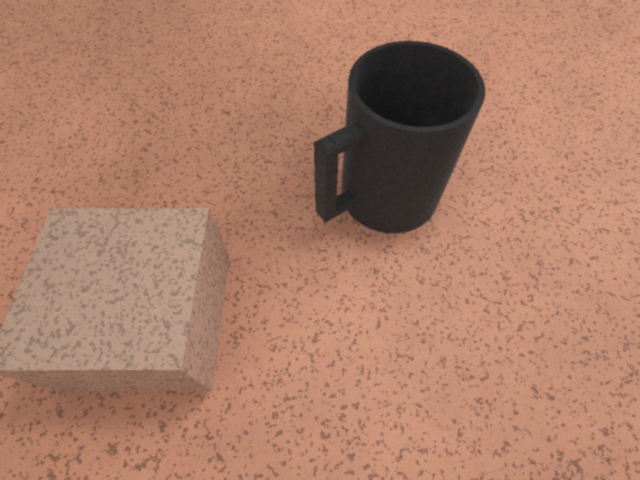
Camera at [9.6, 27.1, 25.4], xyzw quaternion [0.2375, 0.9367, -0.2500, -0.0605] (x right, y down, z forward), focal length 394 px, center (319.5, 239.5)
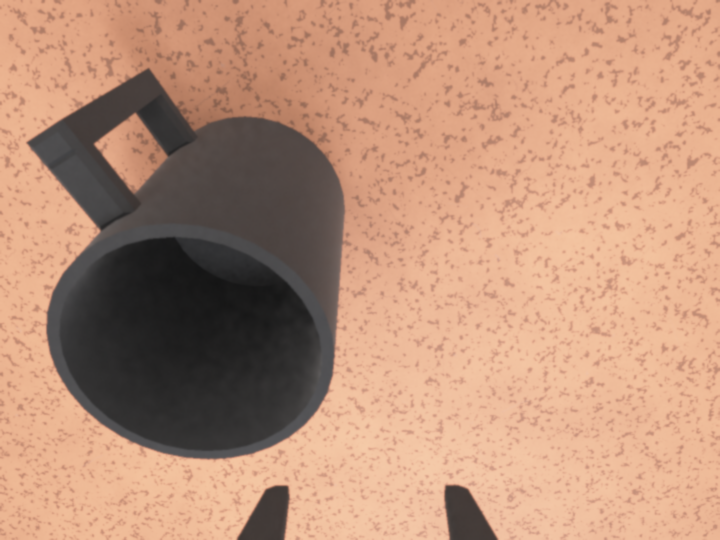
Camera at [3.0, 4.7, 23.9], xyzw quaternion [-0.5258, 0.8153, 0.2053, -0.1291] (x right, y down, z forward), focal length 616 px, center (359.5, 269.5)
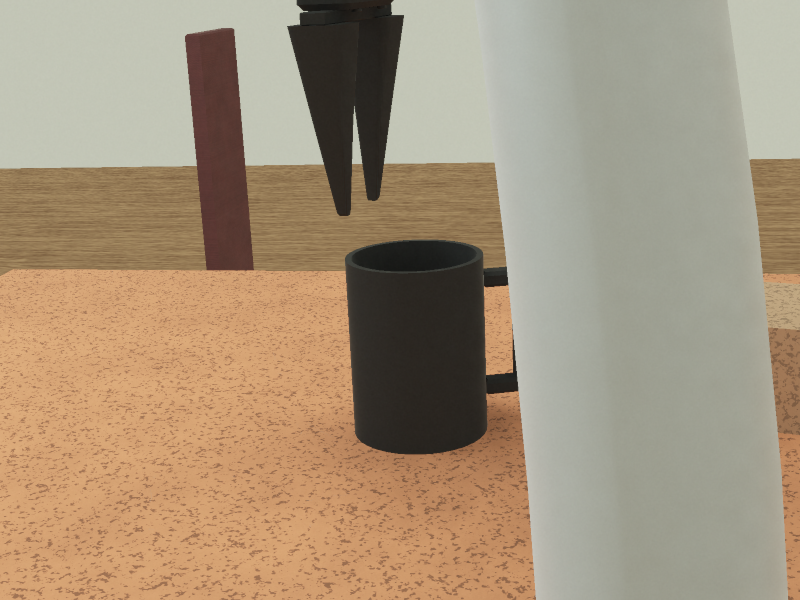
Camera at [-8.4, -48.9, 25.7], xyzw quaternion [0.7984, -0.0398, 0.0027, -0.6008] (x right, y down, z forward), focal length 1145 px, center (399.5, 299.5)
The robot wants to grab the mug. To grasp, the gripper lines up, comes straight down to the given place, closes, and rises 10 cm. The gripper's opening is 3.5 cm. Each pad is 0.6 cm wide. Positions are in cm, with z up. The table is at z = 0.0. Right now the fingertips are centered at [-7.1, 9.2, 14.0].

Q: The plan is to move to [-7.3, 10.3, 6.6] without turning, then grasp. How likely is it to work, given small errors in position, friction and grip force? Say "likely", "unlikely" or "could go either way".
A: likely

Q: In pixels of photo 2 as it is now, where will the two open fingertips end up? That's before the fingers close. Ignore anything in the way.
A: [287, 333] and [391, 333]

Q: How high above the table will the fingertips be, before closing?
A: 6.6 cm

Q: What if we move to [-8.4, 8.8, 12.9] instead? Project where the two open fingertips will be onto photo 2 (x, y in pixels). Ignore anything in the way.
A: [332, 487] and [472, 486]

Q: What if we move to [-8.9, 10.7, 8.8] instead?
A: [289, 415] and [399, 415]

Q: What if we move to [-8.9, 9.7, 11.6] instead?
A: [312, 470] and [439, 470]
